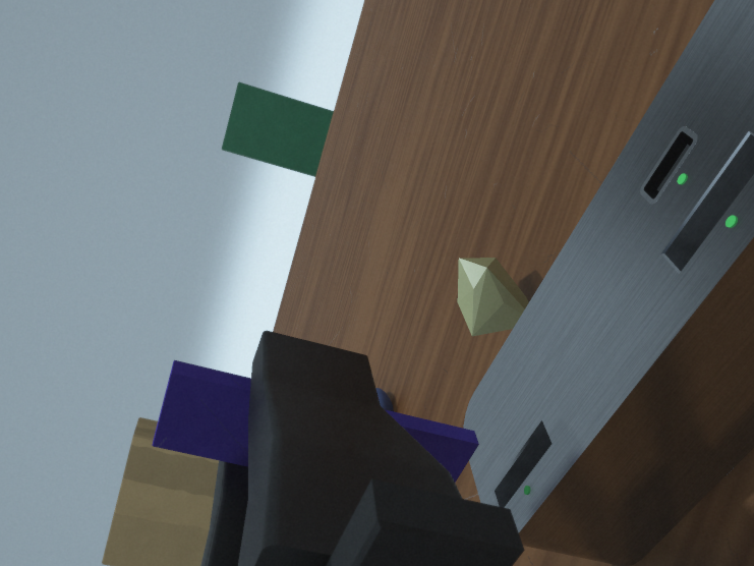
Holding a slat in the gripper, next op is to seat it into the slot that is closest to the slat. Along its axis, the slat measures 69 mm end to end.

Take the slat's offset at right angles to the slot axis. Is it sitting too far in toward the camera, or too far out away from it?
Too far out away from it
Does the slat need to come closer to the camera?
Yes.
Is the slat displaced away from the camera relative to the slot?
Yes
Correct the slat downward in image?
No
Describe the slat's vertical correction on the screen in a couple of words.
Move it up
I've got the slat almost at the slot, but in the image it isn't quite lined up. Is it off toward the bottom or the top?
bottom
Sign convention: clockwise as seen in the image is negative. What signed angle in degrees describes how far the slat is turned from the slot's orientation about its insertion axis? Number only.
2.0
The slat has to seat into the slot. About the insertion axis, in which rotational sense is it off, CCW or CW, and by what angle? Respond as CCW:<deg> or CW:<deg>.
CCW:2.0
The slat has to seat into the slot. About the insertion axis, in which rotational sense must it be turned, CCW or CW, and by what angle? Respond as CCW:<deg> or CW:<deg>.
CW:2.0
